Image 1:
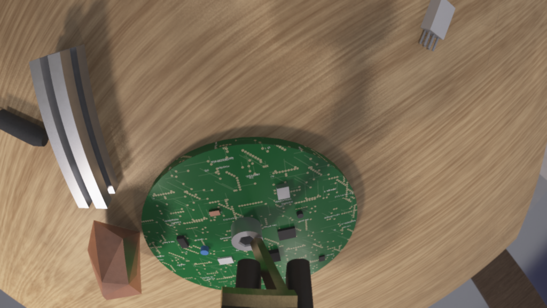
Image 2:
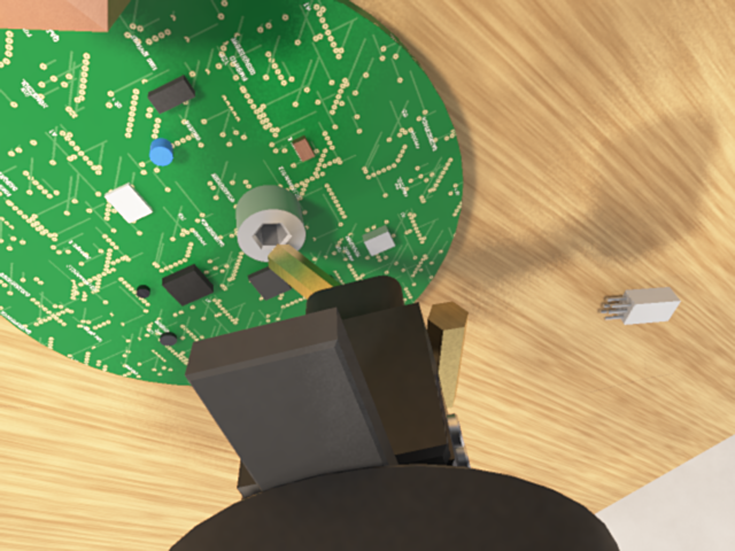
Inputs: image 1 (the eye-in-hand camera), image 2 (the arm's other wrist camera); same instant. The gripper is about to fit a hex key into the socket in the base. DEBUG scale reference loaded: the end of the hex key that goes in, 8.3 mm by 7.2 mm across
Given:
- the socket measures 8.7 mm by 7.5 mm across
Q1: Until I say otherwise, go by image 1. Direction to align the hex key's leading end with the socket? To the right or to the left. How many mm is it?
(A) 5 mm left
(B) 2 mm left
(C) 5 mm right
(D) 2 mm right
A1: A
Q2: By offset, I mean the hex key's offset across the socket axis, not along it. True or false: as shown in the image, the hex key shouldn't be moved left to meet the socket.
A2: False
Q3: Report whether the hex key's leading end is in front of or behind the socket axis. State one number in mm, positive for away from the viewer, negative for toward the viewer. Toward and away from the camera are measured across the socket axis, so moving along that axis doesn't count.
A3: 0
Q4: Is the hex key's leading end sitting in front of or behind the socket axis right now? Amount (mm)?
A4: 0 mm
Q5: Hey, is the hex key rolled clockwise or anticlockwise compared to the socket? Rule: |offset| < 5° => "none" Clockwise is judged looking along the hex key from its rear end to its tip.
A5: clockwise
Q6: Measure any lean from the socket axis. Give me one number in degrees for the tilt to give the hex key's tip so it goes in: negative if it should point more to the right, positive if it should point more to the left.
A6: -5°
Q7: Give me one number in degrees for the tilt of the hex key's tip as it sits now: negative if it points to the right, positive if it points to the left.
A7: +5°
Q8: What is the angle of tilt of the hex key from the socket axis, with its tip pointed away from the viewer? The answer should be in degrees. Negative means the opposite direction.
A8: 31
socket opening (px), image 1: [247, 241]
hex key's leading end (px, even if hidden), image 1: [257, 243]
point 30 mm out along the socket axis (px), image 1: [251, 287]
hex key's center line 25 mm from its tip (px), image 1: [264, 261]
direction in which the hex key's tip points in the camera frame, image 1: [-0.21, 0.00, 0.98]
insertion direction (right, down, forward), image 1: [-0.14, -0.51, 0.85]
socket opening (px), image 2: [271, 236]
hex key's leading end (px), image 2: [278, 255]
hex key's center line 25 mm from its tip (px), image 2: [337, 302]
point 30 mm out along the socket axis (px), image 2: [282, 318]
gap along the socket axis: 2 mm
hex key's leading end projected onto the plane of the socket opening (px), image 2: [277, 251]
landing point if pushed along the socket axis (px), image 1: [256, 240]
